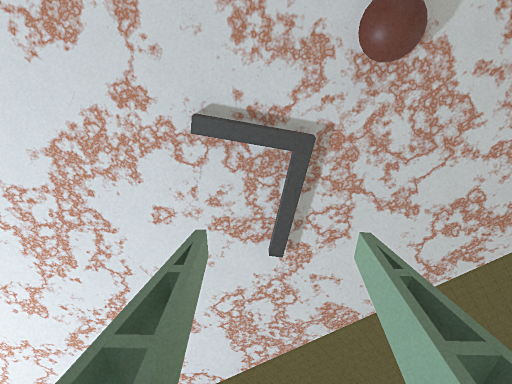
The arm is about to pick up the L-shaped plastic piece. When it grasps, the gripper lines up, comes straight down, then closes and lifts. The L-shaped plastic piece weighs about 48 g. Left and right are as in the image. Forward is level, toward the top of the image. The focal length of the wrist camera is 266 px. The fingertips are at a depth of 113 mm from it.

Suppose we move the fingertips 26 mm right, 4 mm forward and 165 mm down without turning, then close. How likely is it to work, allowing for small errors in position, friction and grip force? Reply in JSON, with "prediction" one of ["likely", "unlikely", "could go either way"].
{"prediction": "unlikely"}

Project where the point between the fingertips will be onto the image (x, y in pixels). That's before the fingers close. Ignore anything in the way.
(296, 135)

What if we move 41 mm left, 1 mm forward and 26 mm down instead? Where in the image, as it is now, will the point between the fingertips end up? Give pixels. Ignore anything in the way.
(197, 209)

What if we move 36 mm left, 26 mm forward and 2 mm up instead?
(188, 189)

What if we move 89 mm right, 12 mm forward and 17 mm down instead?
(475, 202)

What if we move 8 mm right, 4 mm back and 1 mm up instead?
(300, 252)

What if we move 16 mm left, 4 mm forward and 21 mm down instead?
(245, 209)

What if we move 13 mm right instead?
(311, 244)

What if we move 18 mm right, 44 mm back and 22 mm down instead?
(306, 283)

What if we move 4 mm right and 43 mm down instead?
(282, 197)
